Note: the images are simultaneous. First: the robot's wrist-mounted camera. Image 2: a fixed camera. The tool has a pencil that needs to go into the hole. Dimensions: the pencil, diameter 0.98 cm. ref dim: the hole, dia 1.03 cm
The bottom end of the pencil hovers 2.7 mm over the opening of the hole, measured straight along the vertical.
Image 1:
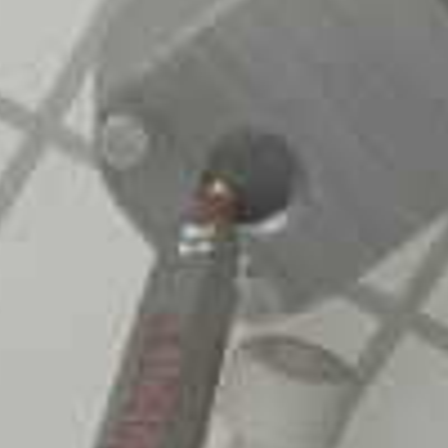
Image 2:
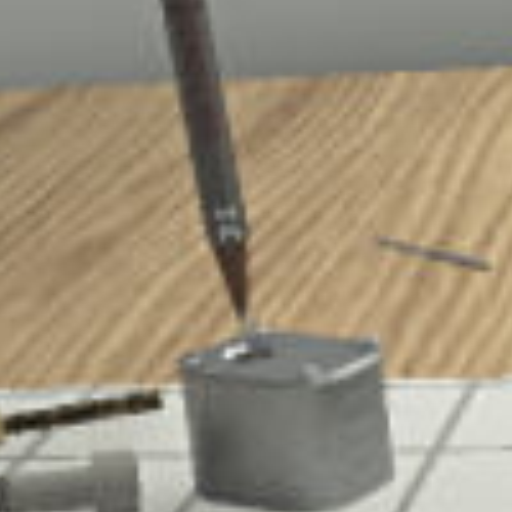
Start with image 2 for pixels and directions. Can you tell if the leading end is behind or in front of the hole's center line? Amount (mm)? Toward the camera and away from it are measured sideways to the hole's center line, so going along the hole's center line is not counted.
behind, 3.4 mm

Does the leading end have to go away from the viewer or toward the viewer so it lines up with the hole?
toward

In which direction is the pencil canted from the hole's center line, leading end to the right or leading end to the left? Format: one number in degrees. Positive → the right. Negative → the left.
+3.6

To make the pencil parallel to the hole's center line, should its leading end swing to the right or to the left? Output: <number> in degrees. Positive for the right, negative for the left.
-3.6

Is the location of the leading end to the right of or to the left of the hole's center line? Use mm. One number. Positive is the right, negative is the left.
-0.1

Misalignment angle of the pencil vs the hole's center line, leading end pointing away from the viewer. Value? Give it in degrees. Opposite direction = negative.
-7.6
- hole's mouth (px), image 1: (249,183)
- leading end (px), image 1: (220,185)
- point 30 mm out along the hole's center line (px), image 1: (267,281)
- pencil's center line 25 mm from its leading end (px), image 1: (196,274)
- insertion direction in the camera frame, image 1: [0.10, -0.34, 0.94]
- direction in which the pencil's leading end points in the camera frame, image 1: [0.24, -0.36, 0.90]
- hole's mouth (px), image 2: (249,352)
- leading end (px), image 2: (247,337)
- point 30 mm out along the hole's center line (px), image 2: (233,222)
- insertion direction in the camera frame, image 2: [0.06, 0.93, 0.37]
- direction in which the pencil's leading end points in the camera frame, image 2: [0.14, 0.96, 0.25]
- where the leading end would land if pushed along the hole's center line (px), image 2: (248,348)
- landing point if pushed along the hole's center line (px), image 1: (219,178)
